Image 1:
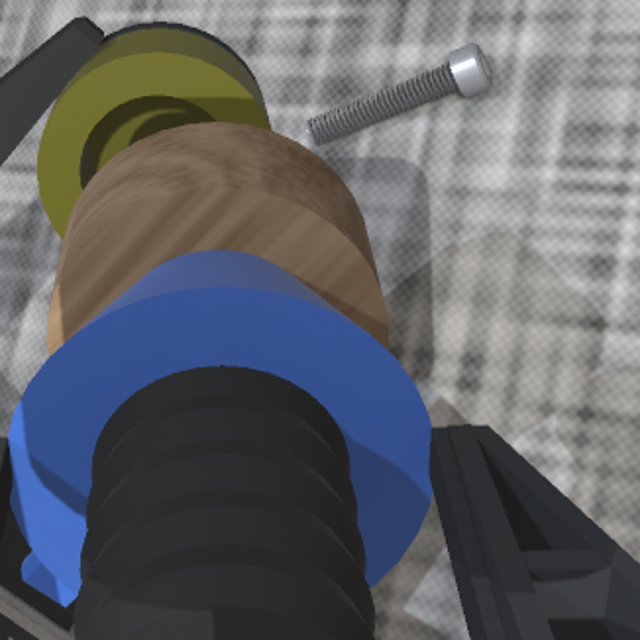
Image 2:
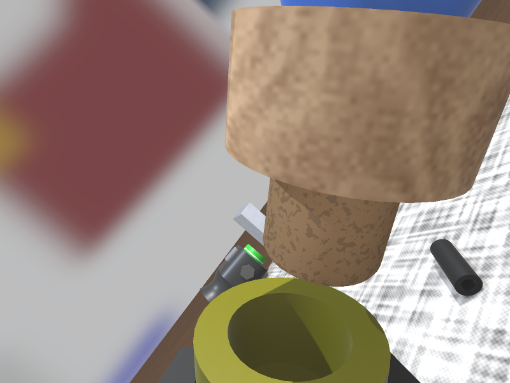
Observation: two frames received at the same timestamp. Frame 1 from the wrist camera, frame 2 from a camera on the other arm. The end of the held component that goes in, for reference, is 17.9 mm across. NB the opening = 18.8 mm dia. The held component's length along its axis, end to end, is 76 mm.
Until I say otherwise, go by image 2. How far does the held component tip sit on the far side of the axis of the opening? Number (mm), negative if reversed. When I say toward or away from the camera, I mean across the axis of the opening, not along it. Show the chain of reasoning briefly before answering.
Image 2: tip at (319, 249), opening at (288, 329)
Image 1: tip at (214, 198), opening at (158, 172)
Let g be the gap along the axis, d the offset away from image 2's camera, and s the offset to the right in image 2
s ≈ 4.0 mm
In image 2 it looks 11.9 mm out along the axis: 0.76 g + 0.64 d - 0.03 s = 11.9
In image 1 it looks 2.5 mm out along the axis: 0.27 g - 0.65 d + 0.71 s = 2.5
Solving: g = 11.4 mm, d = 5.3 mm
Answer: 5.3
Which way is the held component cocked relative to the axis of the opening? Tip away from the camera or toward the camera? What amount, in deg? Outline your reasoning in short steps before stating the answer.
If it were straight, the held component would be seen about 63° from end-on
It's seen about 58° from end-on
Its tail end leans 63 - 58 = 5° toward the camera, so its tip points away from the camera
Answer: away, 5°
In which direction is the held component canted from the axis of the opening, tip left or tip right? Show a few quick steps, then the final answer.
Tip at (319, 249)
30 mm back along its center line: (364, 35)
If it were straight, that would be at (334, 36)
The difference has a component of 27.2 px right
At about 8.5 px/mm, that's 27.2 / 8.5 = 3.2 mm
Its tail end leans asin(3.2 / 30) = 6° that way, so its tip points left
Answer: left
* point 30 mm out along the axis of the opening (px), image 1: (153, 253)
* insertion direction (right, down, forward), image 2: [0.00, 0.95, 0.30]
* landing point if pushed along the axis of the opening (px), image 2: (315, 311)
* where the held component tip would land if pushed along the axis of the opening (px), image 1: (212, 171)
